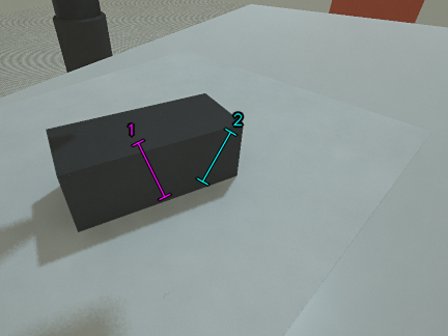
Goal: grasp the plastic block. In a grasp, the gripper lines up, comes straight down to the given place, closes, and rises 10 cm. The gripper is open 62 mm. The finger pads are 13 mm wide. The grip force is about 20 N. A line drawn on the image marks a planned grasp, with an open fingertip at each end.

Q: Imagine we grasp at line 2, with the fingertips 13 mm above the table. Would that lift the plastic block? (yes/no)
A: no
